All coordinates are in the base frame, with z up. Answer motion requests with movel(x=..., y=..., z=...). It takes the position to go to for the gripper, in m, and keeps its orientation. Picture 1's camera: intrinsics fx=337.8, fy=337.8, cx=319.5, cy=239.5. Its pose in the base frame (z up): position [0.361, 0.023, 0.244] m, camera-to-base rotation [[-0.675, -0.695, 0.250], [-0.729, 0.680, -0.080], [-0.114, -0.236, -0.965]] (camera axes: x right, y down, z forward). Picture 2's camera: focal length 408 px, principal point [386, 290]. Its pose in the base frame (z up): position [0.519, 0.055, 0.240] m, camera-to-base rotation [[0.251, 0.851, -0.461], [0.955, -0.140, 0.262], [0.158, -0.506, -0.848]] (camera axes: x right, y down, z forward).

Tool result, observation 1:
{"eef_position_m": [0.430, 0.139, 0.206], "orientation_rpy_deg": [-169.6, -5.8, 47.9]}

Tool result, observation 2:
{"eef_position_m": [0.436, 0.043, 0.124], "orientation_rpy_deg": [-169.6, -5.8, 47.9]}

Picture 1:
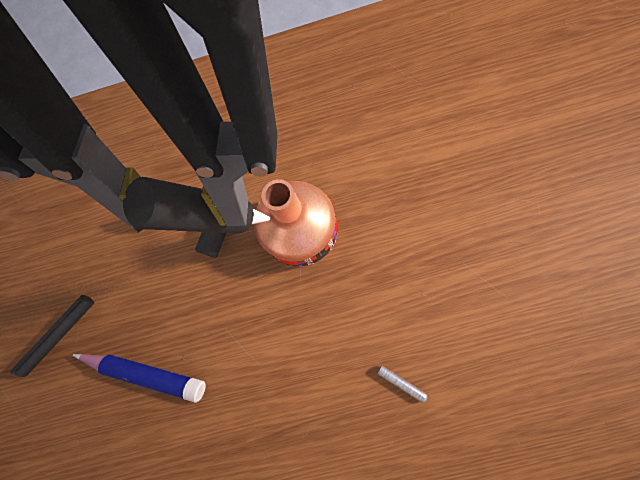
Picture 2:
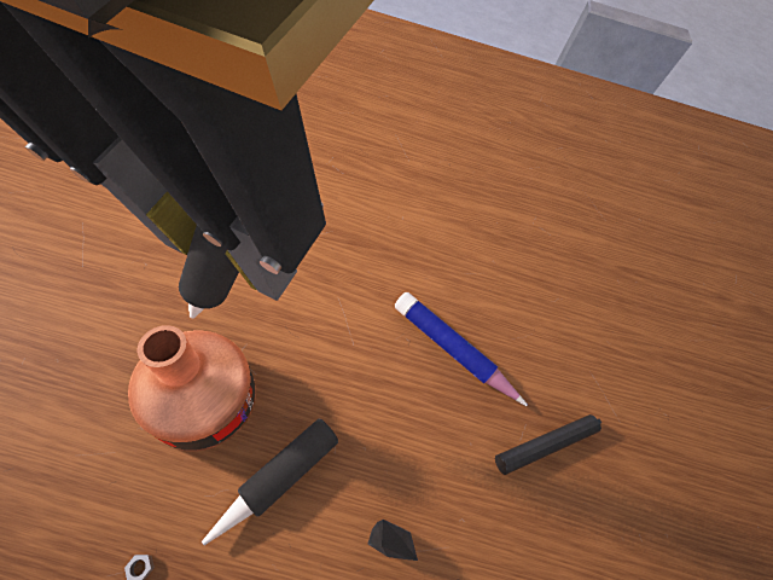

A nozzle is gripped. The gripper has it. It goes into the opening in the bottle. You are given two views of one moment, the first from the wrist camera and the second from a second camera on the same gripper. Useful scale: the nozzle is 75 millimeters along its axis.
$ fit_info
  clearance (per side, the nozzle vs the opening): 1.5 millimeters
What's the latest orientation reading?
[-169.6, -5.8, 47.9]

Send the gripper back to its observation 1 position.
movel(x=0.430, y=0.139, z=0.206)

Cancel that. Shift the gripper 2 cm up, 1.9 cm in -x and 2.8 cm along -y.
movel(x=0.417, y=0.015, z=0.144)

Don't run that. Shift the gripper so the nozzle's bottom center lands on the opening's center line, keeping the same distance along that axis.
movel(x=0.445, y=0.030, z=0.124)
